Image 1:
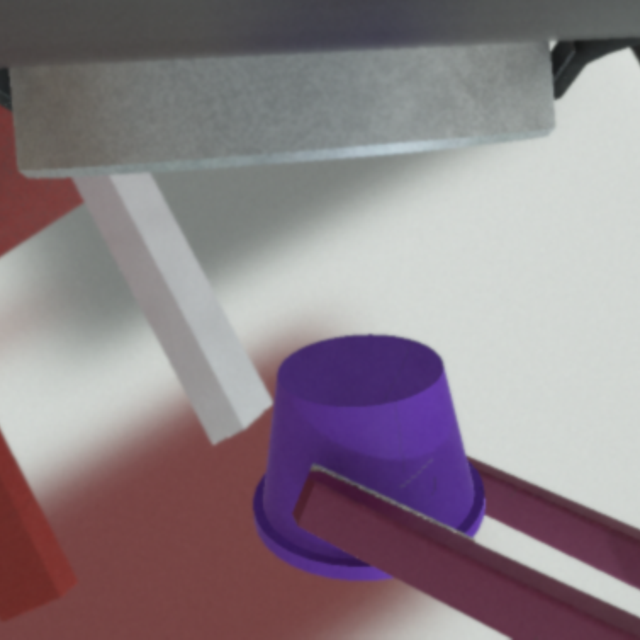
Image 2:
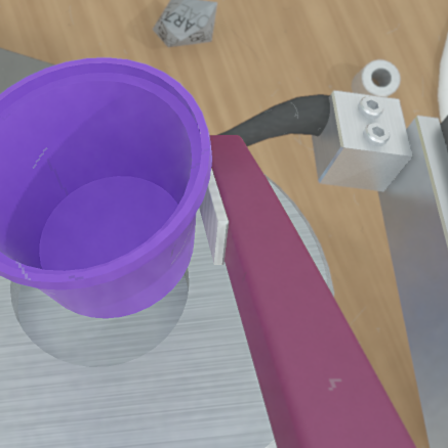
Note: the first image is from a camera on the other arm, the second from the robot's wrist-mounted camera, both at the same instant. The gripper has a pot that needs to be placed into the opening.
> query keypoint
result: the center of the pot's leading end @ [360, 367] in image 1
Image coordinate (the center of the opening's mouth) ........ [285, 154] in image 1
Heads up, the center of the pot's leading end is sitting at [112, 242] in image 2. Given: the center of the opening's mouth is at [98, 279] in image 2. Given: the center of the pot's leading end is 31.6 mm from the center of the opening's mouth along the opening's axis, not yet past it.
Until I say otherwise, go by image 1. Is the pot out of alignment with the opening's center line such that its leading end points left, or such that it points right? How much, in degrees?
0 deg
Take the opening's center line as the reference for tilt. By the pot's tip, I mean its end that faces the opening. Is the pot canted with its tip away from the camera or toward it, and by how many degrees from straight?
Tip toward the camera, 9°
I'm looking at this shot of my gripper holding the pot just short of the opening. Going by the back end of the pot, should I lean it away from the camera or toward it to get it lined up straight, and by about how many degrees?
Toward the camera, 9°
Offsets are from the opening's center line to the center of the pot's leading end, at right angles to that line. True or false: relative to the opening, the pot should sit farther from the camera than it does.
True
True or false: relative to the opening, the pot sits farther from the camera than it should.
False
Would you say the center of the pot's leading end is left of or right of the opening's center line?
right
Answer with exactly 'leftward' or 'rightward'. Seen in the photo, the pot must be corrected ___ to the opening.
leftward
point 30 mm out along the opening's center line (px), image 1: [300, 350]
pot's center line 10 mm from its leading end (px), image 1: [364, 430]
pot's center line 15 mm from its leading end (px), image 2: [87, 187]
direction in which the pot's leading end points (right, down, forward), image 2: [0.27, 0.58, 0.77]
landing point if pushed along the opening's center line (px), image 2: [126, 325]
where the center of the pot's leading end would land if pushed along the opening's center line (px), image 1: [343, 150]
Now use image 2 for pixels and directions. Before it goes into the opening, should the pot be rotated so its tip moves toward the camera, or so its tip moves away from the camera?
It should be rotated so its tip moves away from the camera.
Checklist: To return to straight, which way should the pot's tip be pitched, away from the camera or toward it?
The tip should be pitched 3° away from the camera.
